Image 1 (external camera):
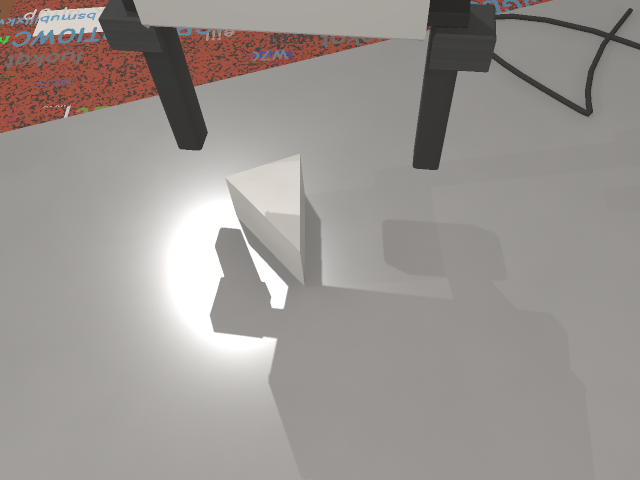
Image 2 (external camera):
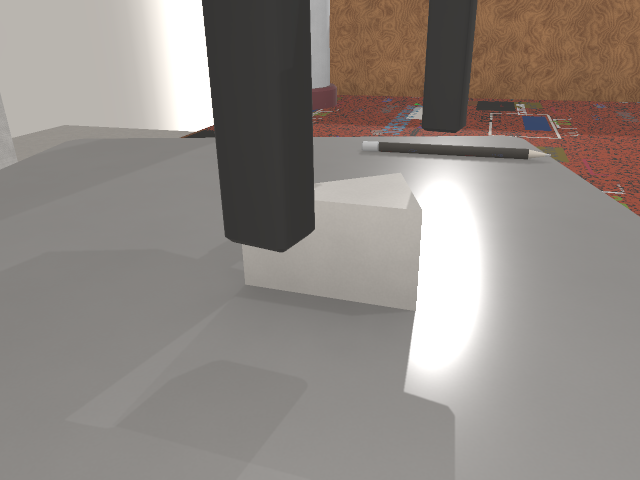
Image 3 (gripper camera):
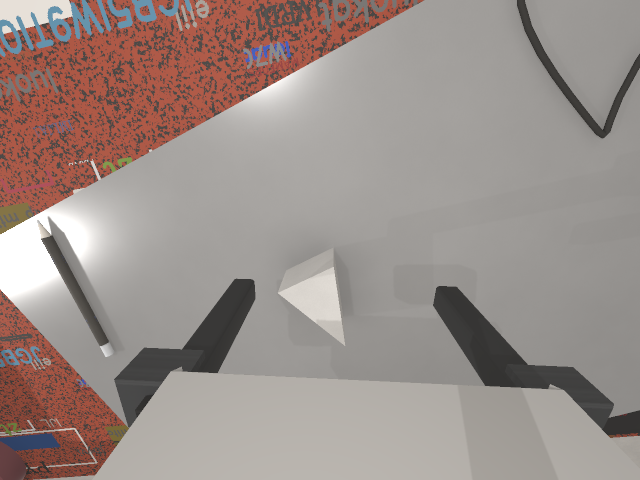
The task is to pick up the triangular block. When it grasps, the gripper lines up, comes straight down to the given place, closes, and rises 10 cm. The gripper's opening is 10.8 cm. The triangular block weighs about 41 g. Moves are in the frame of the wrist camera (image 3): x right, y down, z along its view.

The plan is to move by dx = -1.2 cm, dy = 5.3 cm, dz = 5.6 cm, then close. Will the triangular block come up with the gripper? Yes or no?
No

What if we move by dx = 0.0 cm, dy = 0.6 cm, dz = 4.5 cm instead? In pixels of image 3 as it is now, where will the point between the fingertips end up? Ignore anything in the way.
(338, 288)

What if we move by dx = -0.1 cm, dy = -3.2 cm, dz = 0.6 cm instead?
(341, 240)

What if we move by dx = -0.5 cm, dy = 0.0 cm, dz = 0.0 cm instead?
(335, 292)

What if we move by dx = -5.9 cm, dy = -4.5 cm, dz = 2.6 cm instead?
(257, 221)

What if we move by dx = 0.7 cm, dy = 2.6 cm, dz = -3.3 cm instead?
(364, 359)

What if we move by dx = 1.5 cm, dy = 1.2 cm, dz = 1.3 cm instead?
(365, 306)

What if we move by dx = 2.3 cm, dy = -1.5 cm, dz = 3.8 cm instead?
(370, 262)

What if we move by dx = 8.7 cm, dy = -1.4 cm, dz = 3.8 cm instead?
(455, 263)
